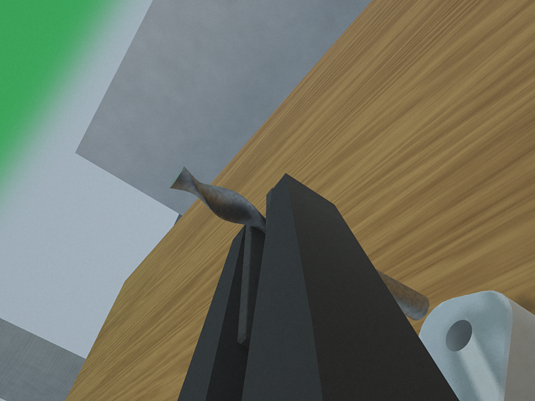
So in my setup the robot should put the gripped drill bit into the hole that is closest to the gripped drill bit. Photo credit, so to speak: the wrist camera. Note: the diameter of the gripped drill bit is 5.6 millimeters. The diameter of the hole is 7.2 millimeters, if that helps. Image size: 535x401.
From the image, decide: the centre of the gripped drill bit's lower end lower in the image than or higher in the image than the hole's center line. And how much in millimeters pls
0.6 mm higher
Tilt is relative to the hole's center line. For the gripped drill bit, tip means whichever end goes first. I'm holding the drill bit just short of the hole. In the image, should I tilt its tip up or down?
Down
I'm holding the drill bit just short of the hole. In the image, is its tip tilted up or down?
Up
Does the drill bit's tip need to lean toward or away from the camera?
It needs to lean toward the camera.
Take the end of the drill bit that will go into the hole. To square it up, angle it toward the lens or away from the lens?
Toward the lens
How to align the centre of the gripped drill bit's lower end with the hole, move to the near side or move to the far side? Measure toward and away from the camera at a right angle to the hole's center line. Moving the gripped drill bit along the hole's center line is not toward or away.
near side
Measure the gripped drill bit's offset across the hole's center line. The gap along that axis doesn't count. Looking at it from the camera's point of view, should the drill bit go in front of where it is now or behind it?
front
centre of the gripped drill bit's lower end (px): (421, 309)
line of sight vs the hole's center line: 51°
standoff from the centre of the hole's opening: 10.0 mm
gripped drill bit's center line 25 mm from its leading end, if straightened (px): (326, 250)
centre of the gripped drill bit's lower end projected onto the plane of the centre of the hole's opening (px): (456, 330)
